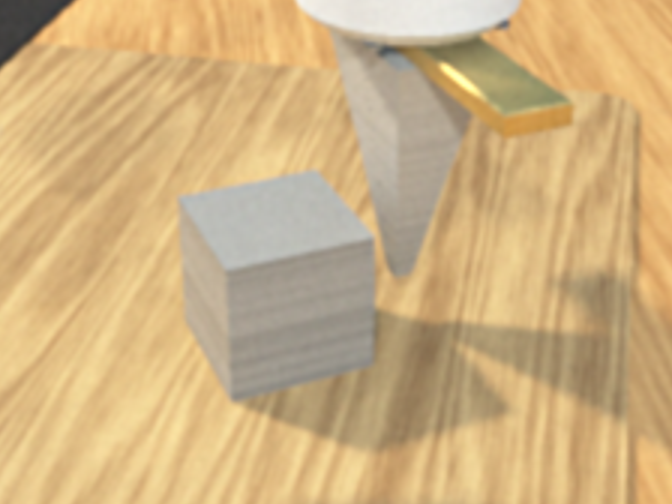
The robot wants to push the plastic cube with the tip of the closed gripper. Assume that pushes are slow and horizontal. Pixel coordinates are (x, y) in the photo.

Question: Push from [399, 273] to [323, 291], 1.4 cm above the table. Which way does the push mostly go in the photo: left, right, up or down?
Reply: left

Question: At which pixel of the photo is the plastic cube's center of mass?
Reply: [275, 281]

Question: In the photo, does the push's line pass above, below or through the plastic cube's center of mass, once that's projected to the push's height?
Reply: Through it

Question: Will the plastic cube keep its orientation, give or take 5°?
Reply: Yes.
